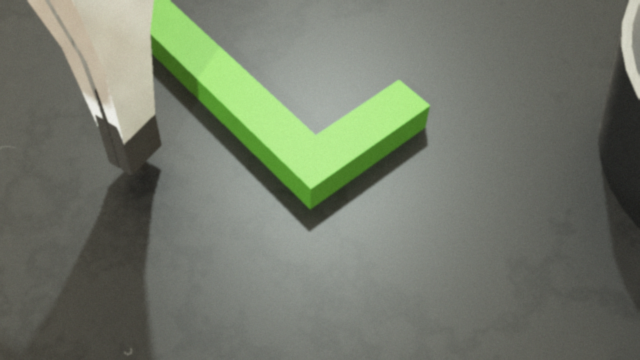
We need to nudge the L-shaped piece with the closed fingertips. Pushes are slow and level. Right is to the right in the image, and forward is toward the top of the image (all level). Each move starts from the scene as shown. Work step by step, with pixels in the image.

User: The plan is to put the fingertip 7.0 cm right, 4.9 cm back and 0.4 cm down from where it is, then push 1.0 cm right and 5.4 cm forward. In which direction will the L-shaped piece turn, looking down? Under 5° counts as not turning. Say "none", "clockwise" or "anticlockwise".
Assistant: Center of mass: (264, 100)
Path: (321, 276) to (346, 152)
Looking along the push, its line passes 3.6 cm right of the center of mass.
Pushing on the right turns it counterclockwise.
Answer: anticlockwise

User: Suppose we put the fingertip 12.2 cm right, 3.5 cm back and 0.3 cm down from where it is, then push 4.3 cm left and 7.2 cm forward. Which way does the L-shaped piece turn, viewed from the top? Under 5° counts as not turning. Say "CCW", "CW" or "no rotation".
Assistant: Center of mass: (264, 100)
Path: (466, 241) to (344, 87)
Looking along the push, its line passes 3.2 cm right of the center of mass.
Pushing on the right turns it counterclockwise.
Answer: CCW

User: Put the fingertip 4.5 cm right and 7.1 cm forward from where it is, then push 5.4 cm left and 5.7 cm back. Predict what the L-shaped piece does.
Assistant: Center of mass: (264, 100)
Path: (262, 21) to (116, 123)
Looking along the push, its line passes 3.1 cm right of the center of mass.
Pushing on the right turns it counterclockwise.
Answer: It slides, and turns counterclockwise by about 45° (seen from above).
